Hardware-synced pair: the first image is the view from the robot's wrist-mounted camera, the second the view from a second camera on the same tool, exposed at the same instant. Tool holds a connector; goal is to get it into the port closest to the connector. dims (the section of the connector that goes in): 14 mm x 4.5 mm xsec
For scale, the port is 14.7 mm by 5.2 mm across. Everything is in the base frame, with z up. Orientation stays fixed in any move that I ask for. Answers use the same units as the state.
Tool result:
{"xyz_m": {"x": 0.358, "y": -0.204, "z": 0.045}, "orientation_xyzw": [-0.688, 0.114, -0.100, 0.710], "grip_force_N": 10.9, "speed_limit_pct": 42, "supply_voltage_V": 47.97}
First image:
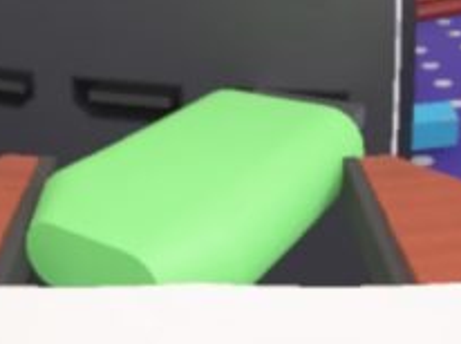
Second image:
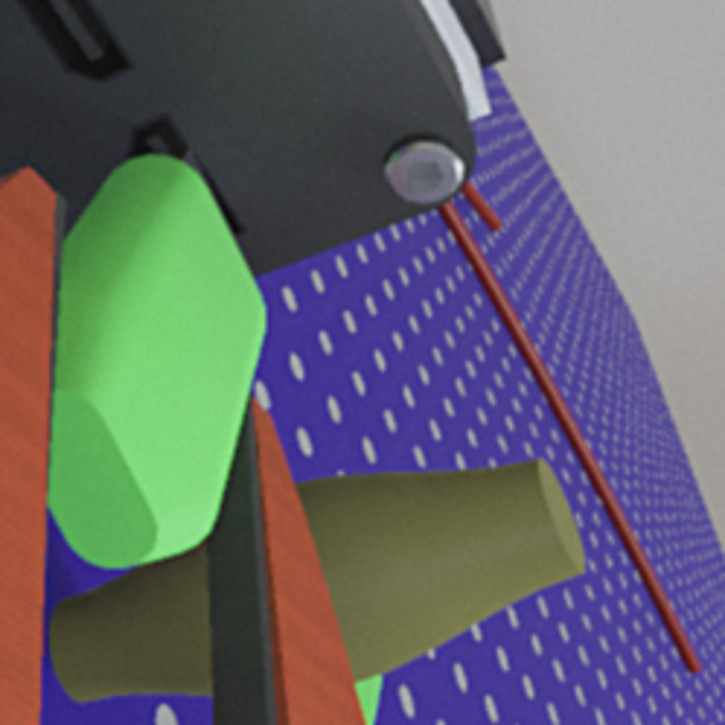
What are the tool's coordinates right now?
{"x": 0.358, "y": -0.204, "z": 0.045}
